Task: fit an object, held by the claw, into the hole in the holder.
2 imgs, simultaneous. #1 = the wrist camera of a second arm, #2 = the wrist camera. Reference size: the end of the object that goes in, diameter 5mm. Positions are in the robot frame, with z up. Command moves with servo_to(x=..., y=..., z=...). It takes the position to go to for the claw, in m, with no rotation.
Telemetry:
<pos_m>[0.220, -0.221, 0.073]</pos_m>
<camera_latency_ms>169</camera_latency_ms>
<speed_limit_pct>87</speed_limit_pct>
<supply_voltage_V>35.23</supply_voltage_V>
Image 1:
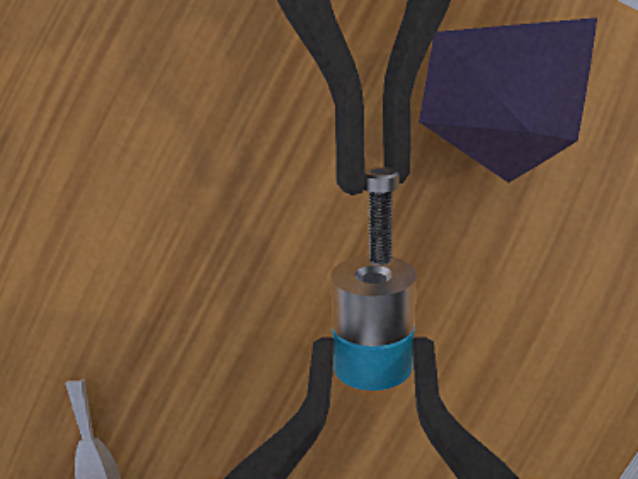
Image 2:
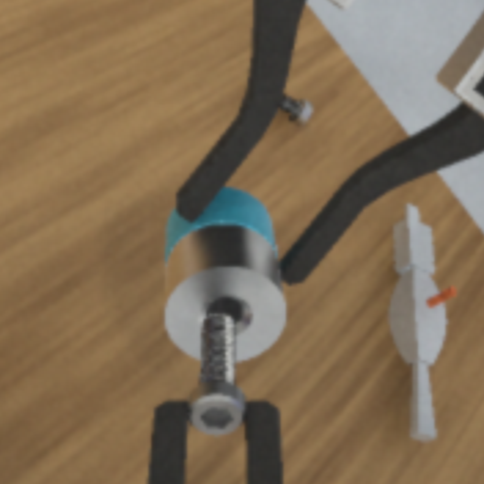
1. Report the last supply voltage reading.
35.23 V
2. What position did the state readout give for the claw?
[0.220, -0.221, 0.073]
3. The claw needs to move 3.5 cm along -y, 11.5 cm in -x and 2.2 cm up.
servo_to(x=0.105, y=-0.256, z=0.095)
